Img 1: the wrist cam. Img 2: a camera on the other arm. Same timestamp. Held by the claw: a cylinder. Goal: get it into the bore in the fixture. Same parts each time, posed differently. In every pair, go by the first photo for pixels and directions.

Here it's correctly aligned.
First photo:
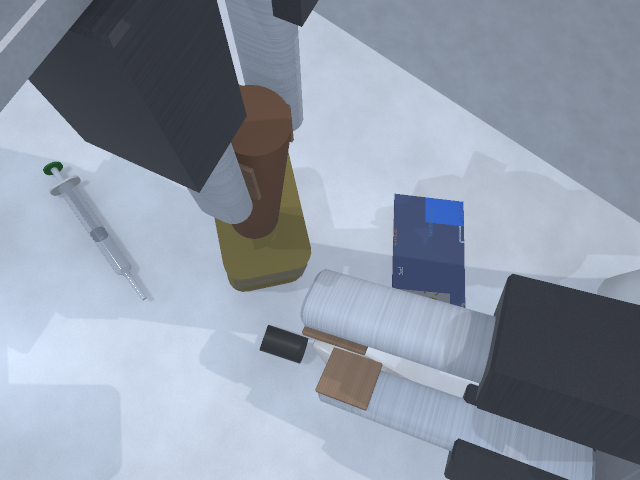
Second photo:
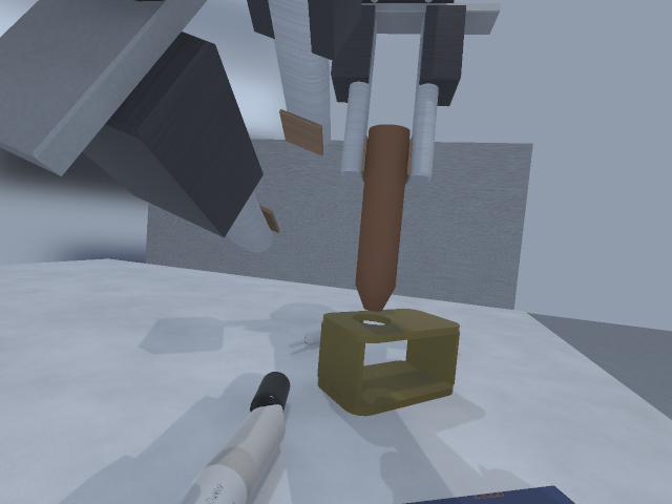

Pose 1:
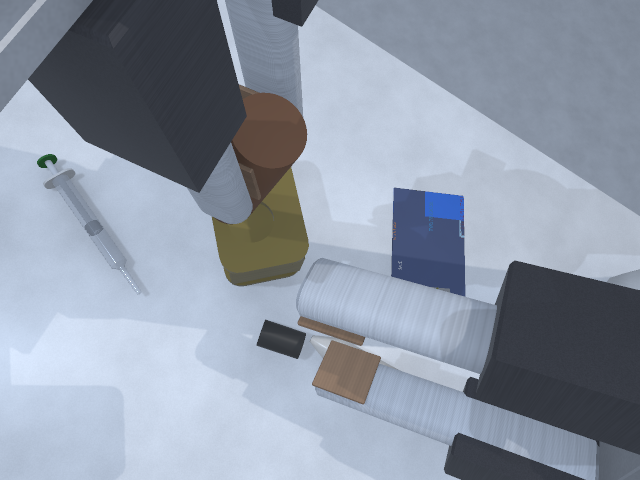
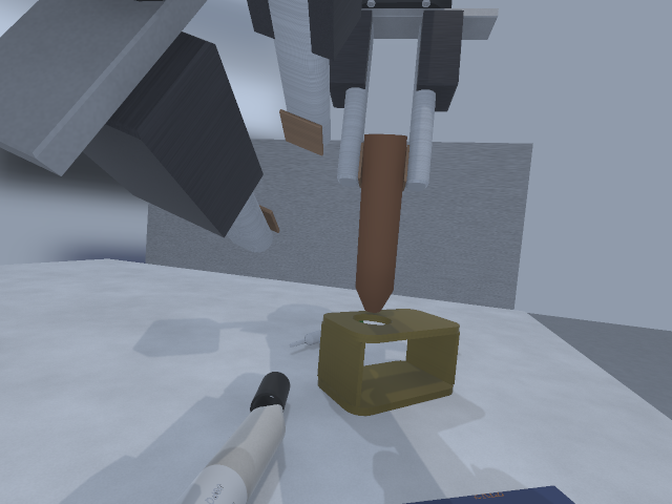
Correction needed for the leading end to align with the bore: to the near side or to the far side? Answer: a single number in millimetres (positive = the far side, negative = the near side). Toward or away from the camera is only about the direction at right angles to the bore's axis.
-8.5
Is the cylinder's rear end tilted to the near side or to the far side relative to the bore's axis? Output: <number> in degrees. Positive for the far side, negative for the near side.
-8
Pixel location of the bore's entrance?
(251, 220)
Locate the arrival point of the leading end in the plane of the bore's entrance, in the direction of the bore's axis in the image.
(227, 209)

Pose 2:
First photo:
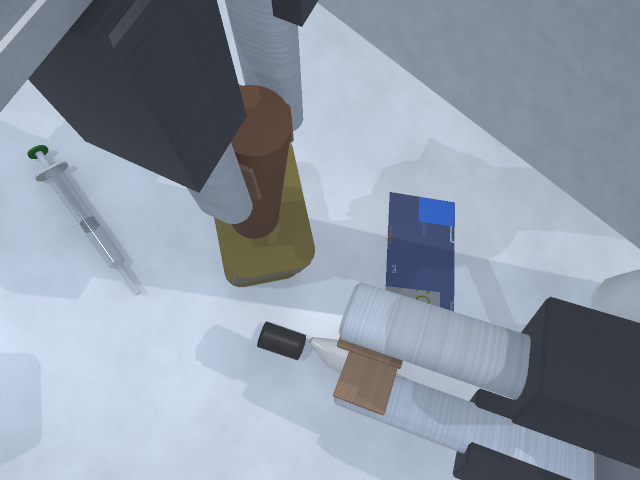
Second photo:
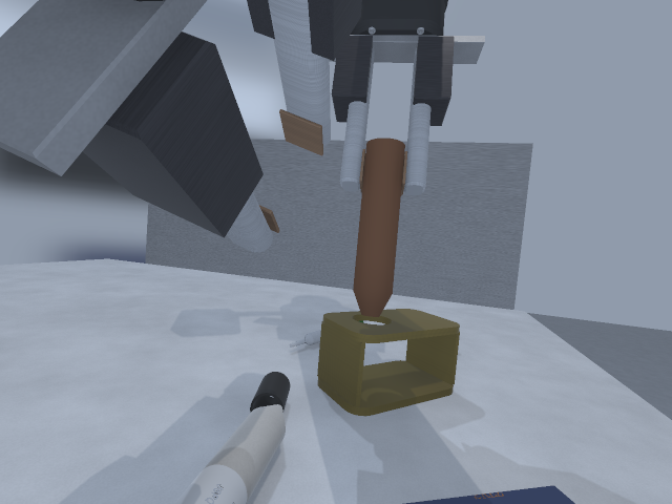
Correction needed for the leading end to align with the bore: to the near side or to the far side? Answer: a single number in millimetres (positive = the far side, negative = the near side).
1.0
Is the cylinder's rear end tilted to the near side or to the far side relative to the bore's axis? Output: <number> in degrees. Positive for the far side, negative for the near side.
1
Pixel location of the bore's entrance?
(258, 225)
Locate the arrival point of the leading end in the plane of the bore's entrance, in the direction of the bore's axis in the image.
(254, 225)

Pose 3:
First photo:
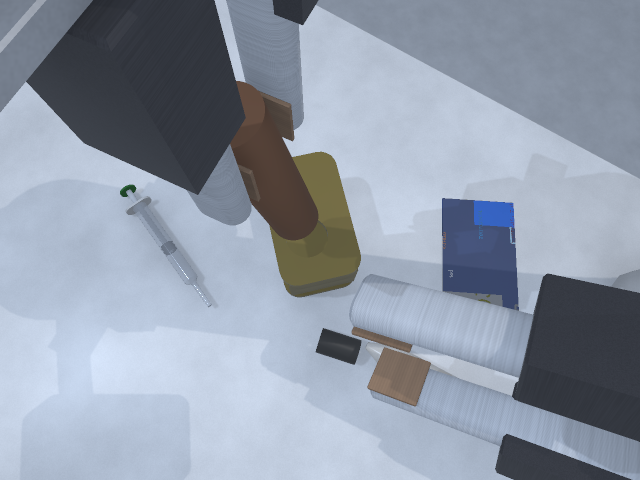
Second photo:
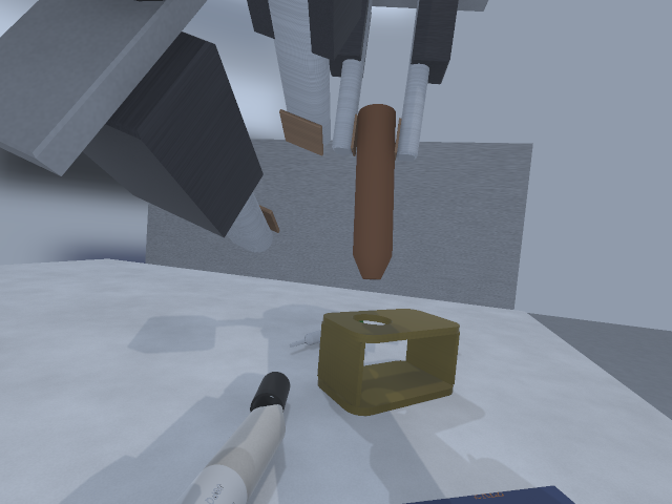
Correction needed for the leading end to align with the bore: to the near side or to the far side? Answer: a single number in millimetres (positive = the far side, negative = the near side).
1.3
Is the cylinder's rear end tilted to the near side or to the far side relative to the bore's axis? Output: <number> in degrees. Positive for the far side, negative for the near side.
2
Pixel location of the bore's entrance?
(307, 237)
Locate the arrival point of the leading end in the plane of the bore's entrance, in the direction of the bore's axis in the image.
(302, 239)

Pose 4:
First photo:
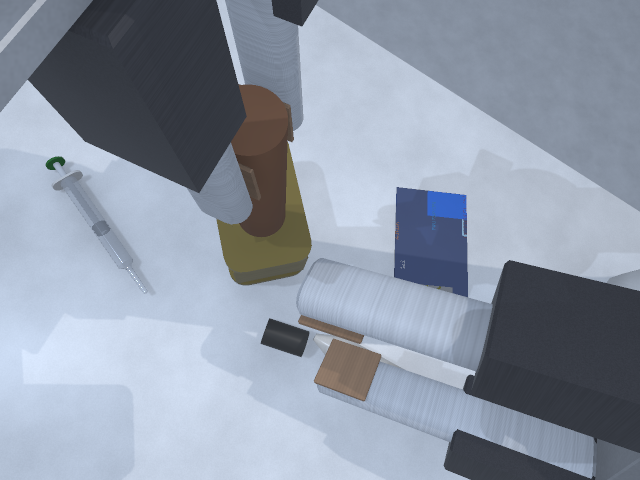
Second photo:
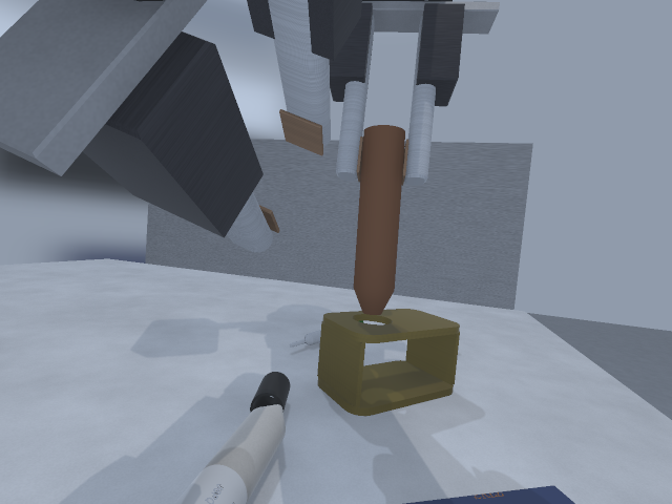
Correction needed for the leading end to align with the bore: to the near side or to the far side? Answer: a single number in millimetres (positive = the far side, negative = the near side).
3.0
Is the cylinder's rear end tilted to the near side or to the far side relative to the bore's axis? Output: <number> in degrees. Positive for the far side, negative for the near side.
0
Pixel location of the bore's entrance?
(254, 220)
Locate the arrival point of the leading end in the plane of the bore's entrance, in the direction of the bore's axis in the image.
(262, 225)
